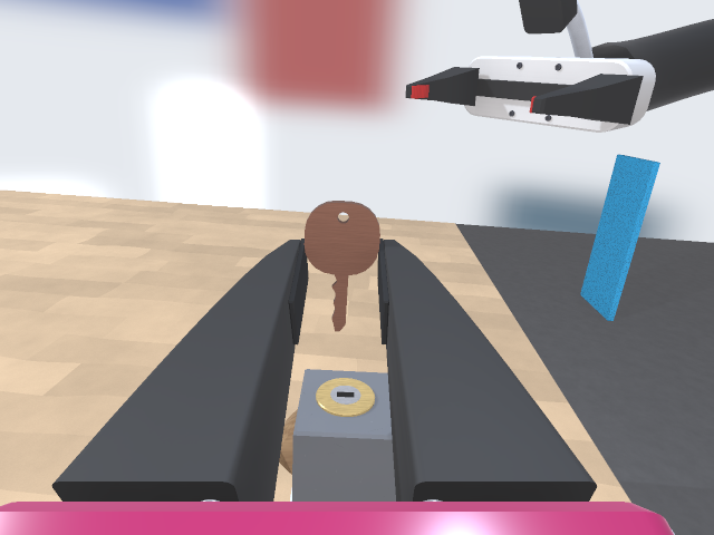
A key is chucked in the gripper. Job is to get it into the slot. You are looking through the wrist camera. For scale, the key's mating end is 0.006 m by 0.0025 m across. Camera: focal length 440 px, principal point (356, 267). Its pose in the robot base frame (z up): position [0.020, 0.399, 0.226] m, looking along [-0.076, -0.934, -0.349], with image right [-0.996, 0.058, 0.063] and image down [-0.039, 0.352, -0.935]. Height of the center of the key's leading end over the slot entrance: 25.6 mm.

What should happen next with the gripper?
Move the key 5 mm right and 6 mm to the near side. Then guide it straight in.
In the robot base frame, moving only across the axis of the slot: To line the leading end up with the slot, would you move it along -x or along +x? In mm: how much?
-x, 4 mm
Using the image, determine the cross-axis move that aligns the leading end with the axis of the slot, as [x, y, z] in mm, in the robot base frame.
[-4.4, 5.9, 0.0]
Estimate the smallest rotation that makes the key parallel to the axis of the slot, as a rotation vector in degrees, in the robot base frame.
[0, 0, 0]
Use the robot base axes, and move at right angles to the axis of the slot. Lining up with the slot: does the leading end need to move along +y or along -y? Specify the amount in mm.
+y, 6 mm
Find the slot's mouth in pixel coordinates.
(345, 394)
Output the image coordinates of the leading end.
(337, 329)
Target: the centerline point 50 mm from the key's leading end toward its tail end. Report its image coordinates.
(344, 202)
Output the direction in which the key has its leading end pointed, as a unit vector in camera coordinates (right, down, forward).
[-0.06, 0.93, 0.35]
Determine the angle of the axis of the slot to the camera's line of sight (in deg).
53.4 degrees
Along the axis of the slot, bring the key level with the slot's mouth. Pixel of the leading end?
(334, 385)
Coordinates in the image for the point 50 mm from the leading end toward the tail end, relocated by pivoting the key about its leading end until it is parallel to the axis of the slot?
(344, 202)
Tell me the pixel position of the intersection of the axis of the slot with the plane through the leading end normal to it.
(349, 337)
